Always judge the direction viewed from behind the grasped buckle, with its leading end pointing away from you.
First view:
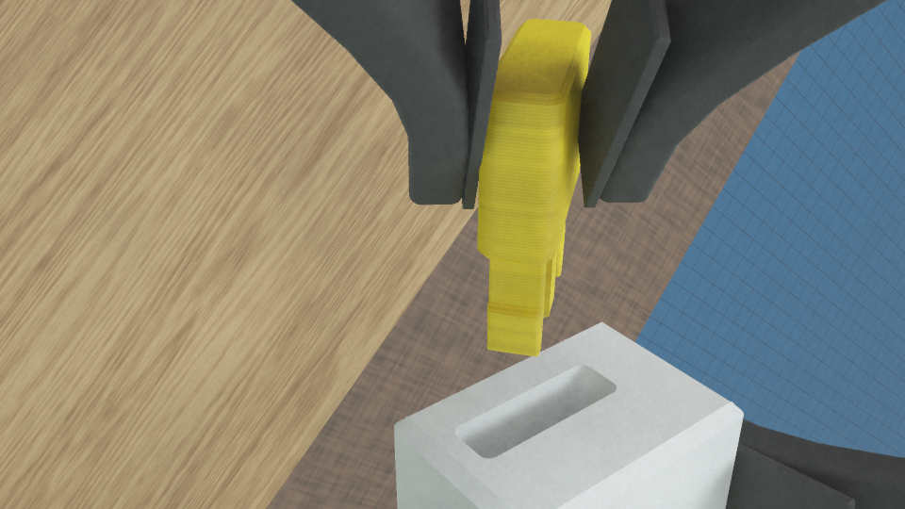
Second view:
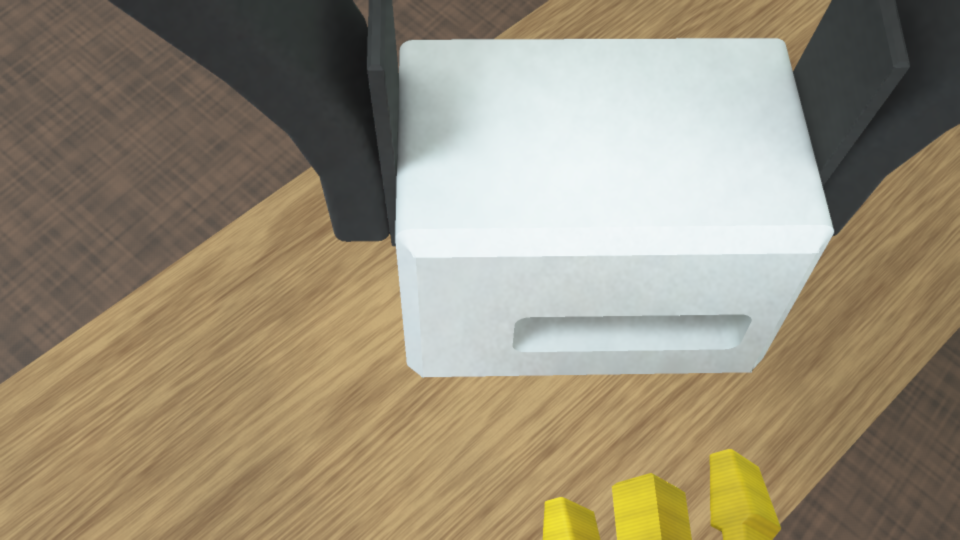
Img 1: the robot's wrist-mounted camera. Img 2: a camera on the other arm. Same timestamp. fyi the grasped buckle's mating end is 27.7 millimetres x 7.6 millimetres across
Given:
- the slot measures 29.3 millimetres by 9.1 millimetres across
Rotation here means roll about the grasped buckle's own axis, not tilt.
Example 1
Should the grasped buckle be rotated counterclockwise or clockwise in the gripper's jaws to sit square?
counterclockwise

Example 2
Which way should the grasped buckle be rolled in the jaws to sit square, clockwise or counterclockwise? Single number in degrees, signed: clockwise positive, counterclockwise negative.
-16.7
